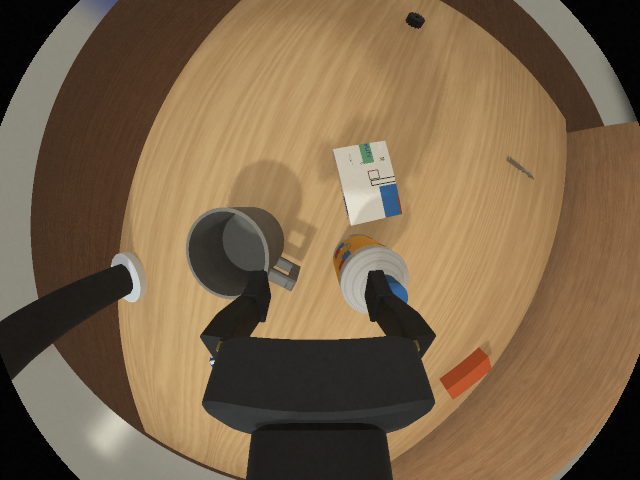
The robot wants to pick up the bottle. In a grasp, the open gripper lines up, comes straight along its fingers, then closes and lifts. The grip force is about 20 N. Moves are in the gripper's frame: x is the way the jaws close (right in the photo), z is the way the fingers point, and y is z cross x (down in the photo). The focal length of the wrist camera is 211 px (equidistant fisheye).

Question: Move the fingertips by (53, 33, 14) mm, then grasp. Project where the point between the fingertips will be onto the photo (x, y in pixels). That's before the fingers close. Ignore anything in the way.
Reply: (385, 303)

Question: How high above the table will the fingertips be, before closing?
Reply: 114 mm

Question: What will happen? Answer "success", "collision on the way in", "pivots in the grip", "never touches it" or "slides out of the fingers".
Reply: success
